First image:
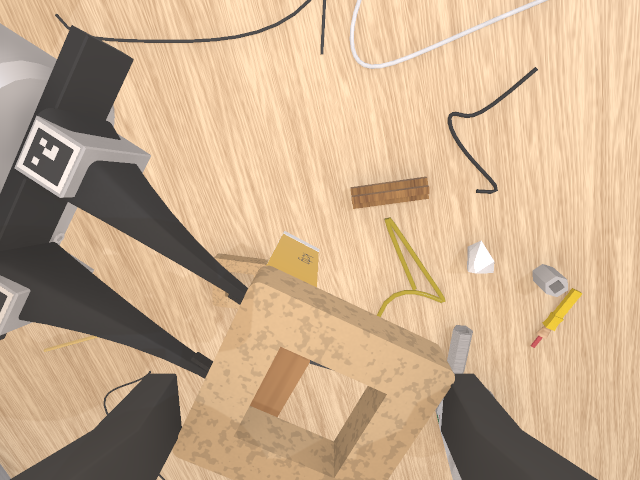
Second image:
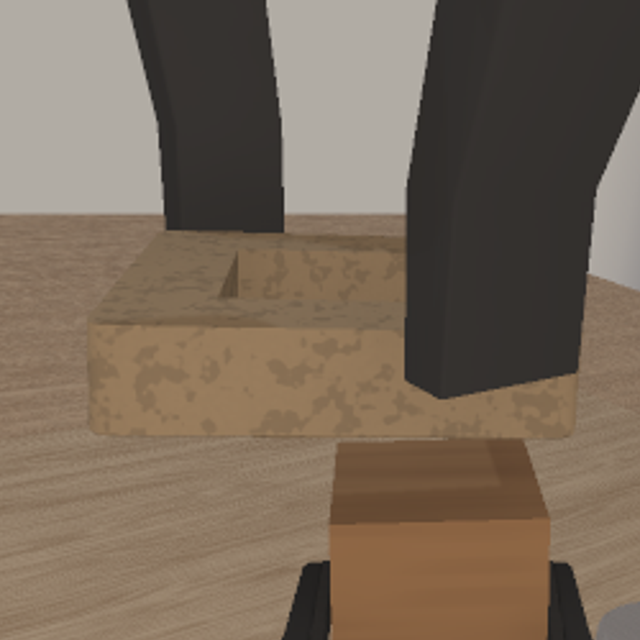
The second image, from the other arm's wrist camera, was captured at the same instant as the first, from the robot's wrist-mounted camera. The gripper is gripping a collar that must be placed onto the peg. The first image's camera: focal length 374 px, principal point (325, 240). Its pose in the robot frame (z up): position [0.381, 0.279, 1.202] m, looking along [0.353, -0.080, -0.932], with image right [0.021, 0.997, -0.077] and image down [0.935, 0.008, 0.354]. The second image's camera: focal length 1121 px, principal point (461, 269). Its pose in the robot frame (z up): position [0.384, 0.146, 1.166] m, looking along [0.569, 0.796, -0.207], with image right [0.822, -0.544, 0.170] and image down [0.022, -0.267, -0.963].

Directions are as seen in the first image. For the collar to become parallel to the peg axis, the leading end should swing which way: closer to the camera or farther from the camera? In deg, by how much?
2.6° farther
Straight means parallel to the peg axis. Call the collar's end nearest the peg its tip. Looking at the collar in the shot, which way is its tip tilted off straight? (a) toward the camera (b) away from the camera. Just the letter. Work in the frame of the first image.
a
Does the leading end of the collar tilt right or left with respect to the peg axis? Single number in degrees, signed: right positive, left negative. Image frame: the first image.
0.6
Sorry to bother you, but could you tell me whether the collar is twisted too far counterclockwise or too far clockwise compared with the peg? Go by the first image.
Counterclockwise
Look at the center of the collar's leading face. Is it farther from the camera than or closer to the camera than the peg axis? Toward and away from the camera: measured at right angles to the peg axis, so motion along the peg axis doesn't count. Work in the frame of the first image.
closer
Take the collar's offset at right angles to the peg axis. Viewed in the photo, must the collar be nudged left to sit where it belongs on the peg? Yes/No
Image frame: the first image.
Yes
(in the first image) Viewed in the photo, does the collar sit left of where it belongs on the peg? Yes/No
No
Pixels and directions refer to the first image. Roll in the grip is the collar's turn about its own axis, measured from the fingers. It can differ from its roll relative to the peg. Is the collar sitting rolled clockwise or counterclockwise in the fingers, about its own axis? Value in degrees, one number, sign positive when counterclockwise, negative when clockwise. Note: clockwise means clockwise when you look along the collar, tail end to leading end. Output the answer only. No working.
-26.5
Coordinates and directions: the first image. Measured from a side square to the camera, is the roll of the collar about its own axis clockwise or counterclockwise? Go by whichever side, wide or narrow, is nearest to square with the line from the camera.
clockwise
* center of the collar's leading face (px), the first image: (311, 384)
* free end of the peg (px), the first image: (255, 376)
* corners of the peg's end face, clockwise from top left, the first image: (236, 326), (310, 362), (273, 424), (201, 391)
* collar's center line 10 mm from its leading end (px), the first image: (309, 409)
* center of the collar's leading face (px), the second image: (337, 364)
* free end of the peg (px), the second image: (435, 477)
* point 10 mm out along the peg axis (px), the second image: (434, 398)
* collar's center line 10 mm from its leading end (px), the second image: (339, 289)
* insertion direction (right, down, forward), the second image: [0.00, 0.98, 0.22]
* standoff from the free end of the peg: 10.3 mm
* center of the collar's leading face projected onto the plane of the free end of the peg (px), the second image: (339, 439)
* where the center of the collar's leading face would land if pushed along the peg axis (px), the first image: (312, 364)
